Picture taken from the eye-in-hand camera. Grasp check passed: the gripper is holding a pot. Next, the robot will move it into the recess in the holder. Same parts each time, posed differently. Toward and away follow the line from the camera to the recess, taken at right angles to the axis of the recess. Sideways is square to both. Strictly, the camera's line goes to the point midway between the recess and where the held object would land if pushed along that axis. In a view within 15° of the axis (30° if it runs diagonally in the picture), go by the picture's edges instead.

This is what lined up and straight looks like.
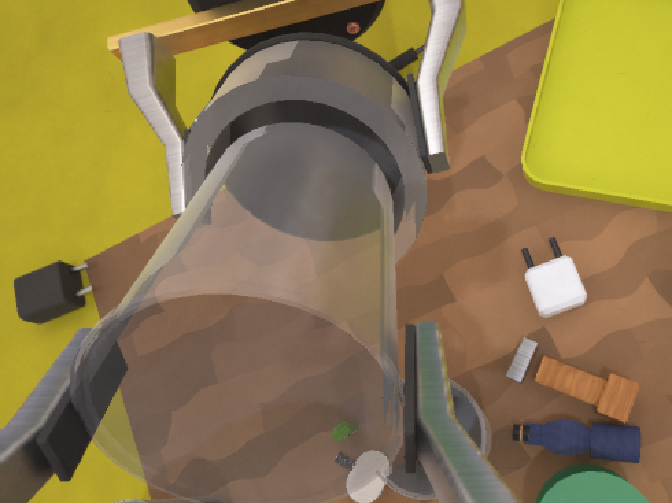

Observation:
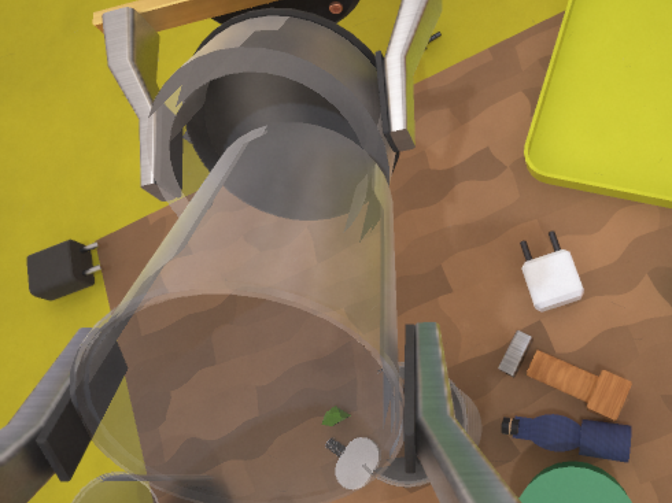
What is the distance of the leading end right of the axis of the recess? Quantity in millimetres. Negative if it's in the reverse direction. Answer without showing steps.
+13.3
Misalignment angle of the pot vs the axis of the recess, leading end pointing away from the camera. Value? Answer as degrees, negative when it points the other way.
+2
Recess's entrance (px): x=269, y=170

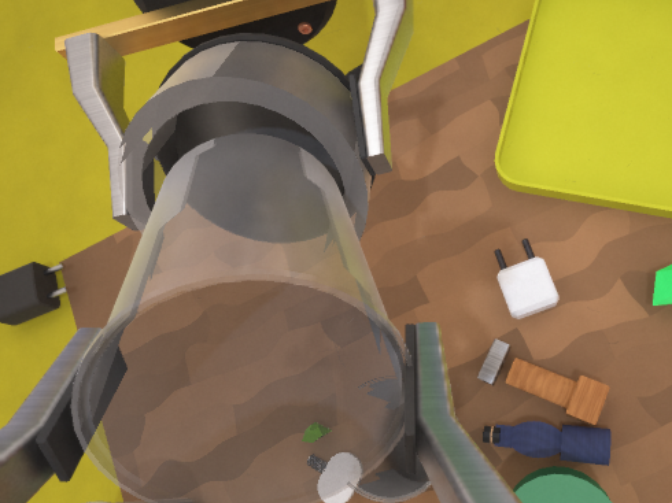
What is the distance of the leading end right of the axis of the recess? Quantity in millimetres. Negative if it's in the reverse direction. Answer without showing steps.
+4.6
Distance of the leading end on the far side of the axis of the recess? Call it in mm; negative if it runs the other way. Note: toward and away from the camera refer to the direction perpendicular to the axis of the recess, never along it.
+1.1
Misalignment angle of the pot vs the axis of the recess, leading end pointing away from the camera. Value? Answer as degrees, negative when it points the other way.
+8
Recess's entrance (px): x=246, y=198

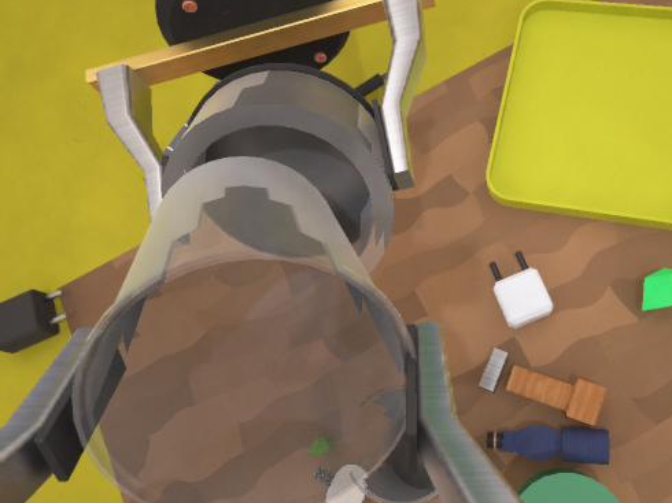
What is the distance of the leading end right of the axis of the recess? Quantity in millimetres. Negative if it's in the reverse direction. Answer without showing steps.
-6.9
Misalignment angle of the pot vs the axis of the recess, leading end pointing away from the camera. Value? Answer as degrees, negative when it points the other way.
+12
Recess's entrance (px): x=280, y=214

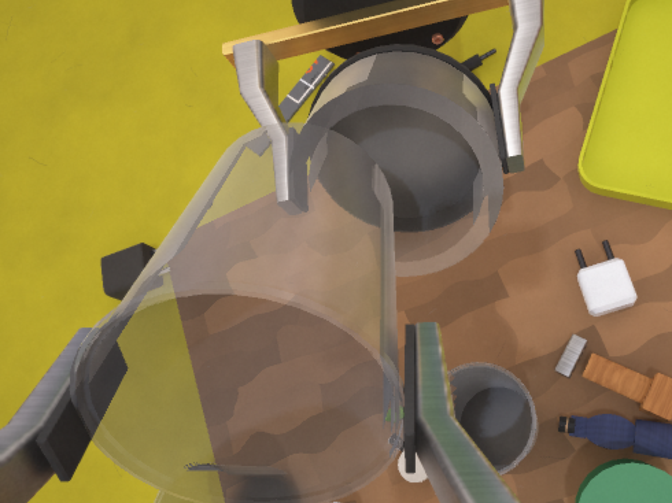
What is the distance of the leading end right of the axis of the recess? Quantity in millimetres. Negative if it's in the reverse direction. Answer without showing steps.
-26.1
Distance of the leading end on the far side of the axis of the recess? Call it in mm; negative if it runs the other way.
-0.8
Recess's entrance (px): x=396, y=190

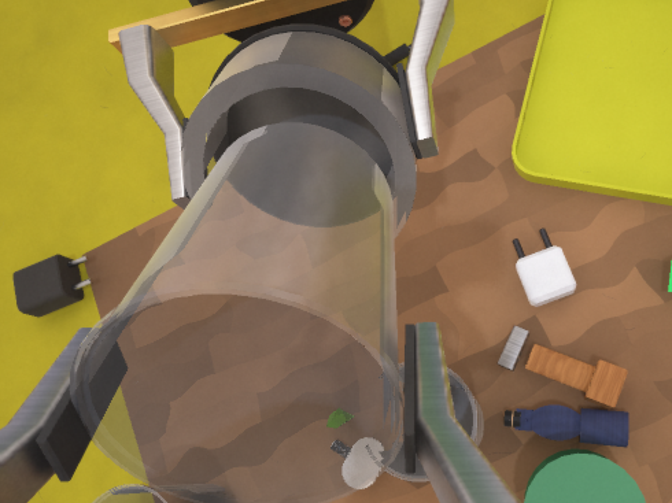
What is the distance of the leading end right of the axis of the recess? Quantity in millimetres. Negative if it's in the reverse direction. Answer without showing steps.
+2.8
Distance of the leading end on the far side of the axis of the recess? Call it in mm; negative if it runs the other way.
-1.1
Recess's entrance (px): x=301, y=180

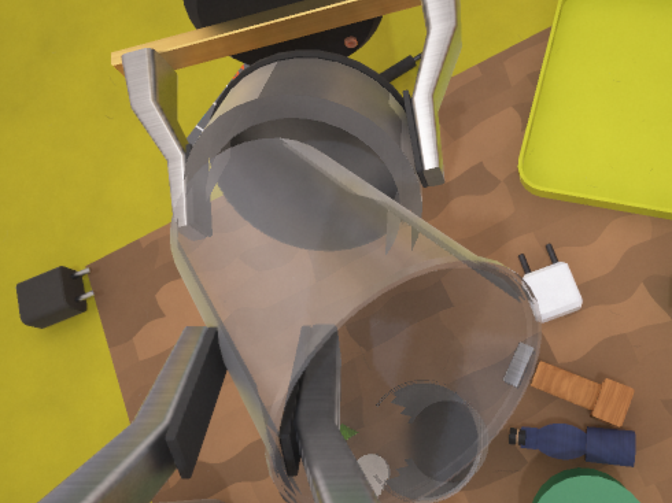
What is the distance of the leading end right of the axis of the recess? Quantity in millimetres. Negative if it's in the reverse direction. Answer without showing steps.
-8.5
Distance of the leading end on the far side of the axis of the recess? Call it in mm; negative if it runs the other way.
-1.4
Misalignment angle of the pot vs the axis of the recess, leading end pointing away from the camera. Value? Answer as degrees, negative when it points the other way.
+15
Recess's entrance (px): x=305, y=210

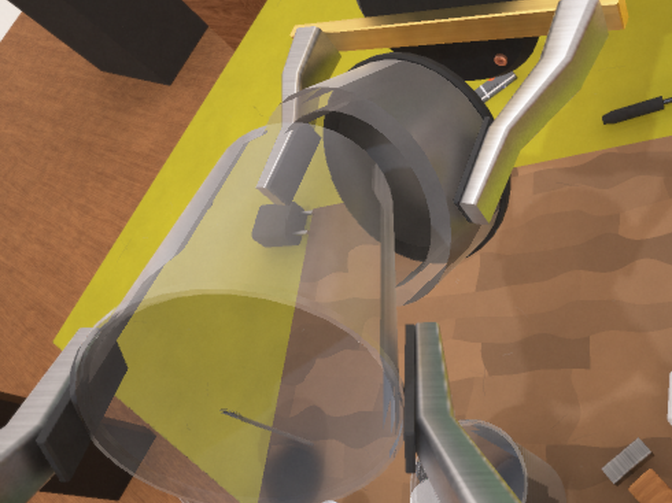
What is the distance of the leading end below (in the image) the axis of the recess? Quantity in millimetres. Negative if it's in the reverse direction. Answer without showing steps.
-6.8
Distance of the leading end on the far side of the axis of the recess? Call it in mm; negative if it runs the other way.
+1.7
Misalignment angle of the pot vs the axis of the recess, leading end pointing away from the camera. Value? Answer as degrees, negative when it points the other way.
+26
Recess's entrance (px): x=349, y=206
